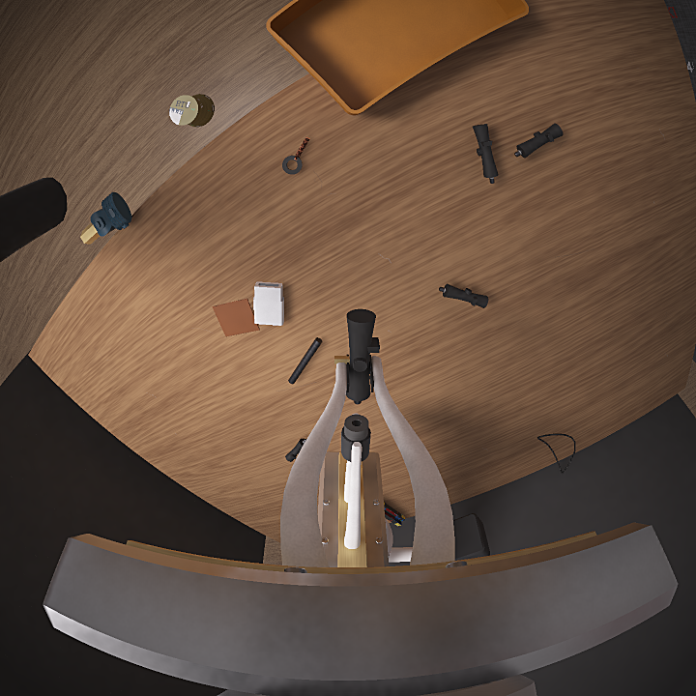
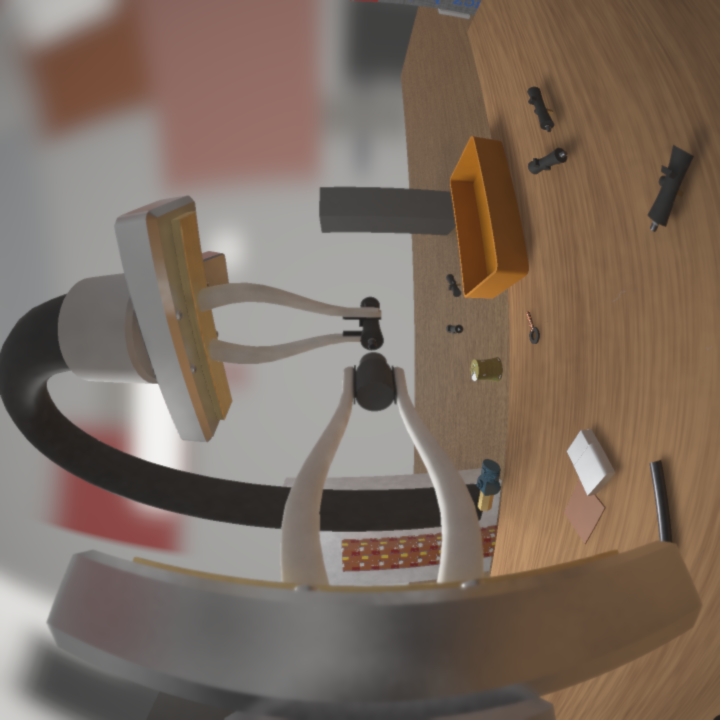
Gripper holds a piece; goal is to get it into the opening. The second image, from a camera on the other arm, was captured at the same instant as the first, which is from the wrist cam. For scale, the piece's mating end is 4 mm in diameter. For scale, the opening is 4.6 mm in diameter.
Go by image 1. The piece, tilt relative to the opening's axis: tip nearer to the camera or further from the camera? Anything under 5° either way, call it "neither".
neither
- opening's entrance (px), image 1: (356, 422)
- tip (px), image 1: (357, 402)
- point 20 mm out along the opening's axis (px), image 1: (358, 394)
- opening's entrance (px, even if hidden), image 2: (373, 363)
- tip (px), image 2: (372, 347)
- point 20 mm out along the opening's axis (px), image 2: (372, 341)
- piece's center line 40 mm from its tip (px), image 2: (370, 311)
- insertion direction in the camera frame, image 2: [0.00, 0.56, -0.83]
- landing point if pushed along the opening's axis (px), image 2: (373, 363)
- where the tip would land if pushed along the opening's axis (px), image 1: (356, 422)
